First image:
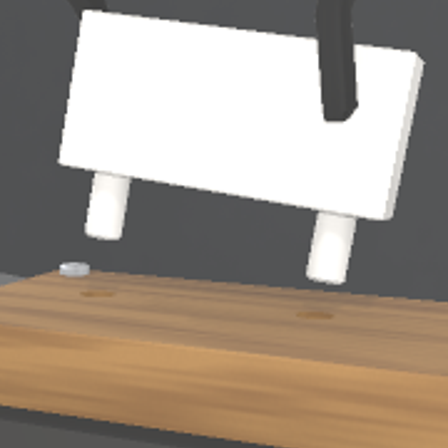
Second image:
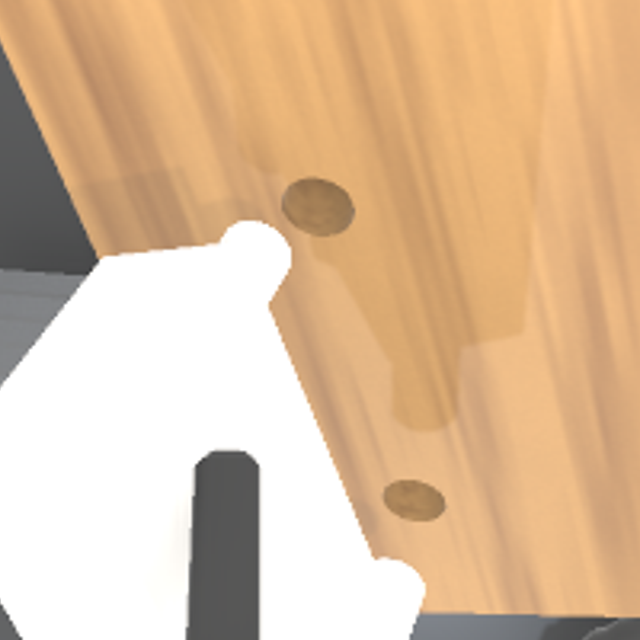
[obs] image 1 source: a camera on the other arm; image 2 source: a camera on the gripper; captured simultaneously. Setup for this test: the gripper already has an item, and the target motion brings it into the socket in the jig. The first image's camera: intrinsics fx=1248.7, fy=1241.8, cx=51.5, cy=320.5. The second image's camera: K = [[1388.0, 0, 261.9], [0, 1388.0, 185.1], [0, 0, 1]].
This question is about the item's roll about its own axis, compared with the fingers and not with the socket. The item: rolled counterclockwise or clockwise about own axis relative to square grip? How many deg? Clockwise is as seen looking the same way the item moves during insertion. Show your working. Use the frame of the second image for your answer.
Across its leading end, its midline runs from [302, 424] to [361, 422]
Square in the fingers, that would run from [300, 414] to [363, 432]
So it's rolled about 23° counterclockwise
So: counterclockwise, 23°
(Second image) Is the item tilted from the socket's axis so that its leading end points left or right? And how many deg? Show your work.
Leading end at [331, 423]
10 mm back along its center line: [298, 493]
If it were straight, that would be at [311, 502]
The difference has a component of 15.2 px left
At about 10.71 px/mm, that's 15.2 / 10.71 = 1.4 mm
Its back end leans asin(1.4 / 10) = 8° that way, so its leading end points right
So: right, 8°
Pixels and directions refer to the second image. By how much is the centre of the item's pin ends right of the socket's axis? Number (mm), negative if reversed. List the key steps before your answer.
Leading end at [331, 423], socket at [369, 366]
Gap along the axis ≈ 8.2 mm
Pushed straight in, it lands at [346, 364]
Its miss has a component of 22.9 px left
Scale that way ≈ 9.71 px/mm
Offset = 22.9 / 9.71 = 2.4 mm
So: -2.4
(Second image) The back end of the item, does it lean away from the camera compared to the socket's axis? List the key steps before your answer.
If it were straight, the item would be seen about 49° from end-on
It's seen about 46° from end-on
Its back end leans 49 - 46 = 3° toward the camera, so its leading end points away from the camera
So: no
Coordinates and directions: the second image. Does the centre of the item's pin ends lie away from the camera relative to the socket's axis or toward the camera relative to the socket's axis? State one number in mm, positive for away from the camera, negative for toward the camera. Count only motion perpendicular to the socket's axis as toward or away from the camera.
0.6
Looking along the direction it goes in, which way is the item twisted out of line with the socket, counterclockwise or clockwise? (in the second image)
It's twisted 6° counterclockwise out of line.
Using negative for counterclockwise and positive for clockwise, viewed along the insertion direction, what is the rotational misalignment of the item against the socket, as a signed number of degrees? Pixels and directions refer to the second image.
-6°
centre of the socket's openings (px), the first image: [201, 304]
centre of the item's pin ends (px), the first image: [209, 258]
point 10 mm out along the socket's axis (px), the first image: [203, 250]
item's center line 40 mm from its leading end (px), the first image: [250, 38]
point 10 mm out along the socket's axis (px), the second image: [352, 439]
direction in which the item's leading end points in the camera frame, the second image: [0.35, -0.52, 0.78]
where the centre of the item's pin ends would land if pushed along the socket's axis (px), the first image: [208, 302]
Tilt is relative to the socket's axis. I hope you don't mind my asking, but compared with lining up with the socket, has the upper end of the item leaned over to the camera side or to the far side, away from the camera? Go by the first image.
Far side
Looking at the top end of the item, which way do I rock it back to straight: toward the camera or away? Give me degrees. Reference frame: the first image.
Toward the camera, 3°
